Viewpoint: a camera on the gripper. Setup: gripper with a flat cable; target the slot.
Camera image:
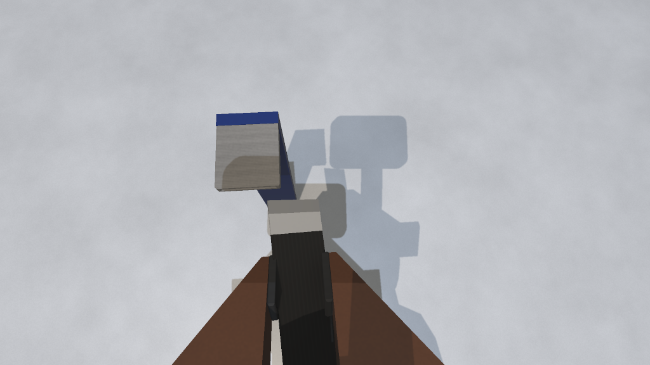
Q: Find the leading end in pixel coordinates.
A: (293, 199)

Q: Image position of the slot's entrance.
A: (248, 188)

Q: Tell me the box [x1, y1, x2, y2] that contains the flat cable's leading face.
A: [267, 199, 318, 200]

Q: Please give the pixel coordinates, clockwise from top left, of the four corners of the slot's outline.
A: (220, 189), (275, 186), (275, 187), (221, 190)

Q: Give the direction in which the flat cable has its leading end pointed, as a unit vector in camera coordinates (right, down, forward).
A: [-0.13, -0.96, 0.24]

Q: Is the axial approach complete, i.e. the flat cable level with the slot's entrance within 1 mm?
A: No

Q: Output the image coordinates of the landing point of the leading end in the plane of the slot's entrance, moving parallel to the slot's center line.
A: (292, 181)

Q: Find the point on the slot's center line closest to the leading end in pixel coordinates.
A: (248, 206)

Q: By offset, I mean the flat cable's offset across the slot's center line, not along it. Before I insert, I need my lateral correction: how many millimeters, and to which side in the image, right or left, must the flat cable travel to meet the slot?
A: 13.9 mm, left

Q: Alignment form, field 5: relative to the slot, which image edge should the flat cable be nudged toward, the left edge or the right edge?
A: Left edge

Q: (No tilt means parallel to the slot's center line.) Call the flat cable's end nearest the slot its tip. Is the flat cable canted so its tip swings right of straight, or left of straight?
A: Left

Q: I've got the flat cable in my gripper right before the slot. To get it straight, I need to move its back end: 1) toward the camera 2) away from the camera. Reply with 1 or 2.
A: 1

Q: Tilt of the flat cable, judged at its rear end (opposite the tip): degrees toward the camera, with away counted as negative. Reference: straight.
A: -2°

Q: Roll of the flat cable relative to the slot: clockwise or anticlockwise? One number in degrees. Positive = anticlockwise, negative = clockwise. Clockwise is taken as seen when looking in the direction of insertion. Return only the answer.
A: -27

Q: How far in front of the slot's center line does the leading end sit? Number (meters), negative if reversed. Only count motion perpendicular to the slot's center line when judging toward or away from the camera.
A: 0.0071

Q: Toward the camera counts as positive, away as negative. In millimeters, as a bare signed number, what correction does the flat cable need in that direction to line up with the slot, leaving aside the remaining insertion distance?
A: -7.1

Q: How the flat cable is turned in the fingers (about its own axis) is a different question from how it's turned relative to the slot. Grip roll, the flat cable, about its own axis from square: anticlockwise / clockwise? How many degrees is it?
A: Clockwise, 27 degrees
